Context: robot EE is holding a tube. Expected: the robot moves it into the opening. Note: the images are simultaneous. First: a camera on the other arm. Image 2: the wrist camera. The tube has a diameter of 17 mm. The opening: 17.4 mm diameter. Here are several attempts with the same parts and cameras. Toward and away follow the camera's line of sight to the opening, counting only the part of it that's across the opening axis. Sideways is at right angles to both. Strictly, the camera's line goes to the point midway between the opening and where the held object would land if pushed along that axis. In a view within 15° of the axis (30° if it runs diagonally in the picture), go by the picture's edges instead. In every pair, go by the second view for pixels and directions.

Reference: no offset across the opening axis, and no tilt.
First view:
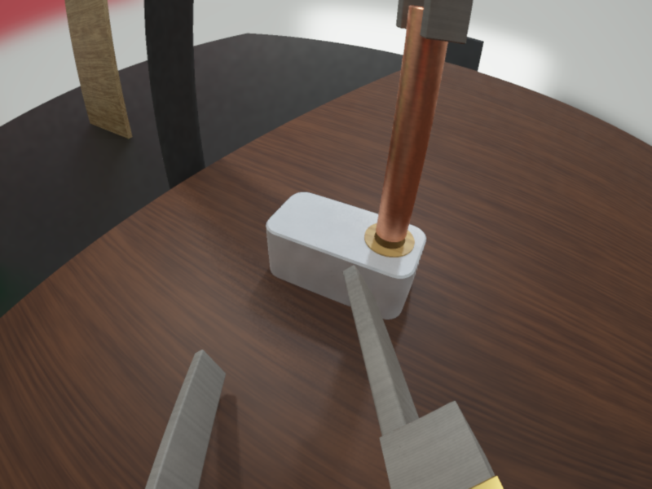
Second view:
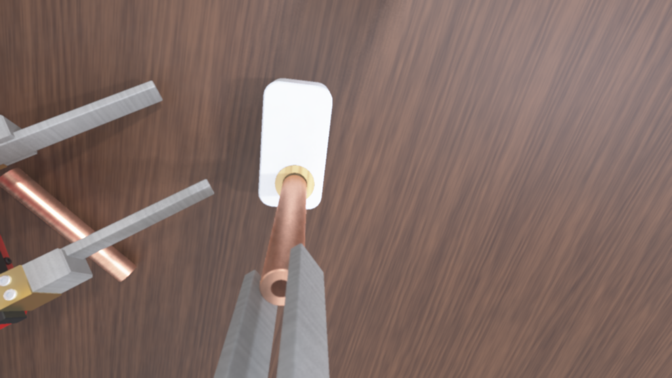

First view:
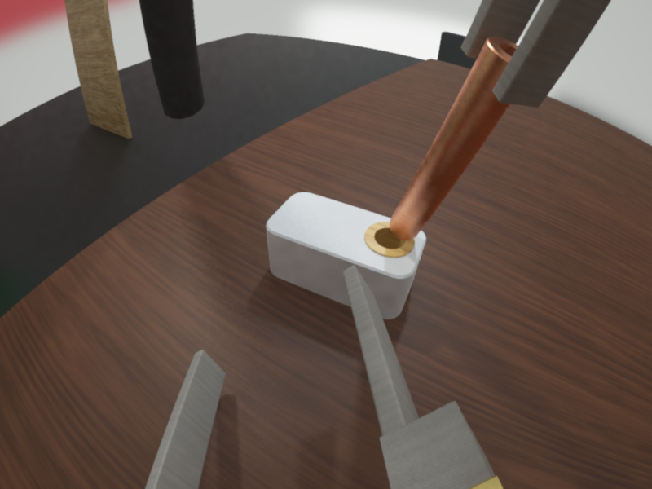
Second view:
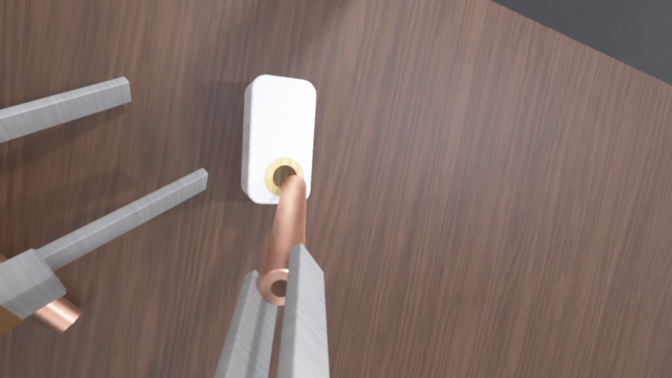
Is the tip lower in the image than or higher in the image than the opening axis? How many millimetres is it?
lower, 3.0 mm
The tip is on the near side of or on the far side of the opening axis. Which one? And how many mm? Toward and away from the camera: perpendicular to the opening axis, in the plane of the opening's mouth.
far side, 7.2 mm
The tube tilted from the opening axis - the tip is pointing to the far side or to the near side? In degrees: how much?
far side, 10.5 deg
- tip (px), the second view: (294, 186)
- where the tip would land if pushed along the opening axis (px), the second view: (292, 185)
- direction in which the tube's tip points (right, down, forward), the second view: [-0.06, -0.35, 0.94]
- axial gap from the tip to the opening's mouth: 6.7 mm

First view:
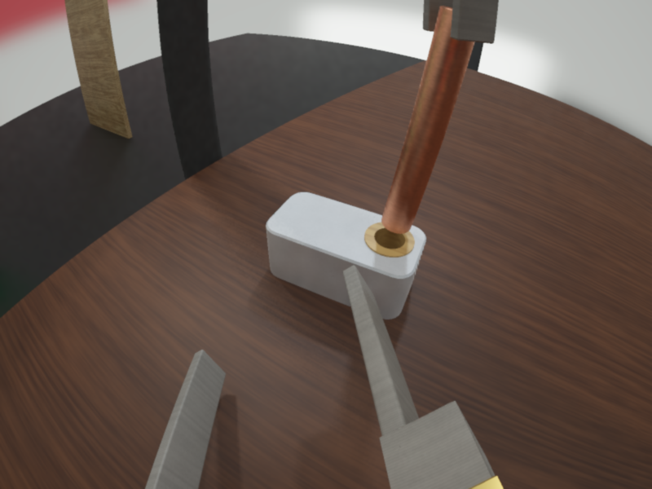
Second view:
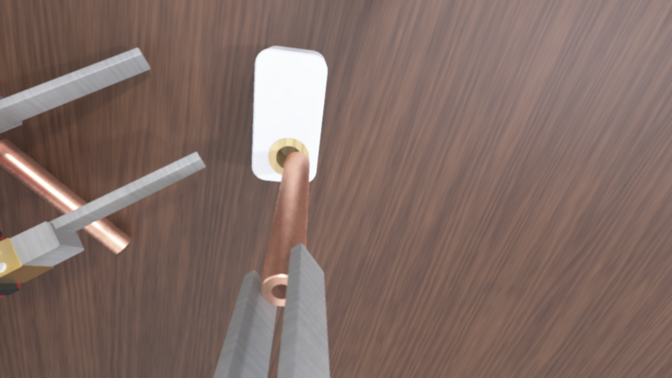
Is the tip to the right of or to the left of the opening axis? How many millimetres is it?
right, 6.2 mm
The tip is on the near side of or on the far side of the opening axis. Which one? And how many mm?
far side, 0.3 mm
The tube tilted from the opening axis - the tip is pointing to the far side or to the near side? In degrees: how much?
near side, 5.2 deg
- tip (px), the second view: (297, 163)
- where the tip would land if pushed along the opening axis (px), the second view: (297, 159)
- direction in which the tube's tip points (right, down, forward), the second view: [-0.04, -0.50, 0.87]
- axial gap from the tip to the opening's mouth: 6.6 mm

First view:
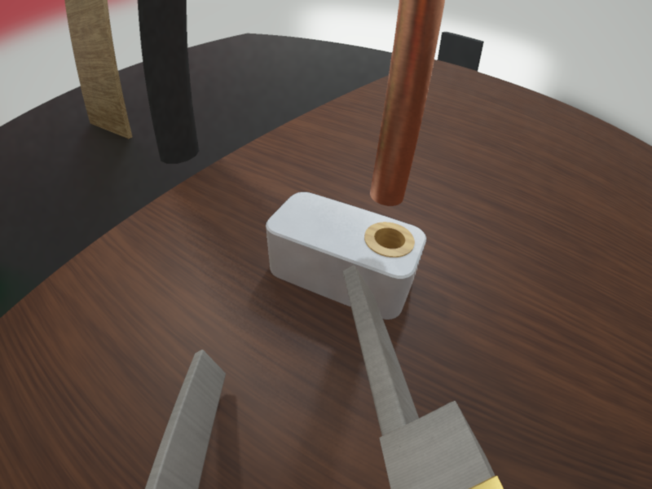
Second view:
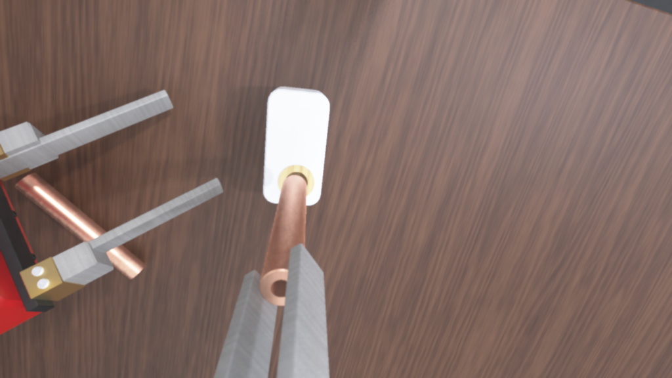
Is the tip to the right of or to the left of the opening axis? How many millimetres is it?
left, 1.3 mm
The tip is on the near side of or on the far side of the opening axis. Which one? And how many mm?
near side, 5.8 mm
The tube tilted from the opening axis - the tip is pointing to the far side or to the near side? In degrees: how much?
near side, 1.6 deg
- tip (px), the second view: (294, 186)
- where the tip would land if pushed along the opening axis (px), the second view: (295, 175)
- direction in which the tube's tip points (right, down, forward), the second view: [-0.06, -0.35, 0.94]
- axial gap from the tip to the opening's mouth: 27.4 mm

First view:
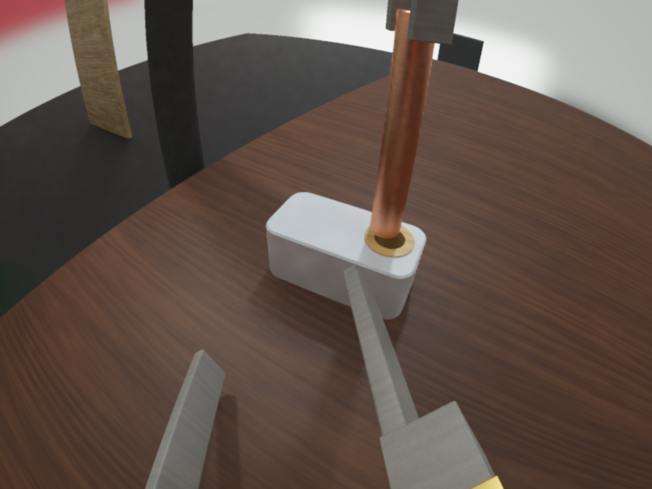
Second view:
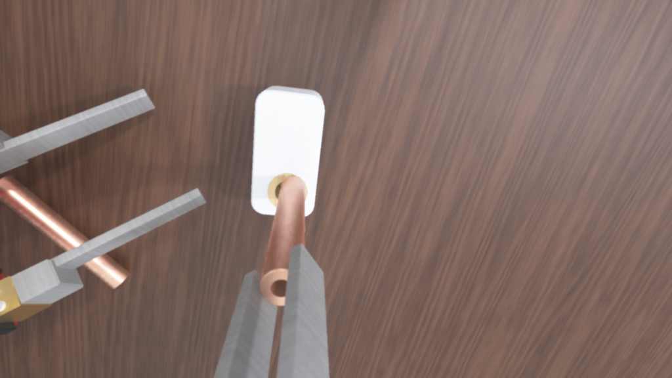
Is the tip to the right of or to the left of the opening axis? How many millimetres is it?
right, 3.5 mm
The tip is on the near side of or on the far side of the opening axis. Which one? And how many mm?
near side, 4.8 mm
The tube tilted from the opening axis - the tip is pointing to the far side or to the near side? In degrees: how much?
far side, 0.6 deg
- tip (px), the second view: (293, 188)
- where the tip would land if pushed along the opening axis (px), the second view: (293, 187)
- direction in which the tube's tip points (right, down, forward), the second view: [-0.07, -0.34, 0.94]
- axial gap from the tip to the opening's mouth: 2.4 mm
